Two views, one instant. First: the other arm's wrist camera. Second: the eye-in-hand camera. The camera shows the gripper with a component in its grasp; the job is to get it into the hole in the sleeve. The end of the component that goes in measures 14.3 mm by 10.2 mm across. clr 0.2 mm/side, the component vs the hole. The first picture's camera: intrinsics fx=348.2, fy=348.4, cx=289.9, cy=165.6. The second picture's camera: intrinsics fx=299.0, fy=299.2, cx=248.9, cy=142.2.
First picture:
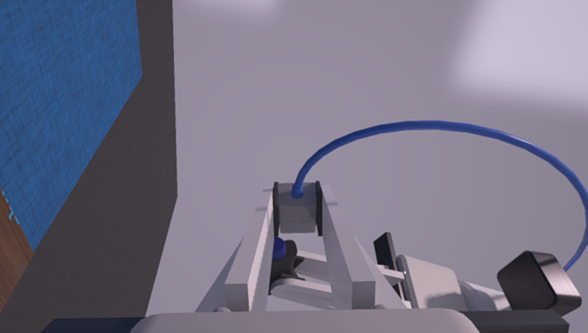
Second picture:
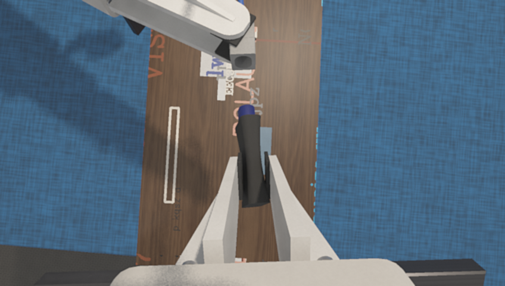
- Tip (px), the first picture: [273, 244]
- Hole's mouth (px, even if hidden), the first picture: [297, 221]
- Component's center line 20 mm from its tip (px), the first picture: [275, 259]
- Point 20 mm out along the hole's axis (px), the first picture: [298, 240]
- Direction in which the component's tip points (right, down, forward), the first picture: [-0.05, -0.65, -0.76]
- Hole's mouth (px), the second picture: [243, 62]
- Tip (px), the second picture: [245, 108]
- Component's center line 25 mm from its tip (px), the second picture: [249, 146]
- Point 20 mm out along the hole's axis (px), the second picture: [244, 92]
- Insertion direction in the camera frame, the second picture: [-0.03, -0.97, 0.26]
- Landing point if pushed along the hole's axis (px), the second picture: [244, 74]
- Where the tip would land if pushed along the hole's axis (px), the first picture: [270, 221]
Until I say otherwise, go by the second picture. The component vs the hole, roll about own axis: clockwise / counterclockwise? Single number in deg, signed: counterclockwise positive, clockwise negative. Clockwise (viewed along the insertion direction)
-13
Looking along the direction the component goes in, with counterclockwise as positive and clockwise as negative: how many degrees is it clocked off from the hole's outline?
-13°
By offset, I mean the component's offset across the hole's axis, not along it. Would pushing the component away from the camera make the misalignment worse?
Yes
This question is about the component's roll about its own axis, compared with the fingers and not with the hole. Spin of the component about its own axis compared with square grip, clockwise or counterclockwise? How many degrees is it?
13° clockwise
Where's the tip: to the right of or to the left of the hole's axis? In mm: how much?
0.7 mm right
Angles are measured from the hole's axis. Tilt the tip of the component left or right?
Right
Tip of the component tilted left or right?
Left
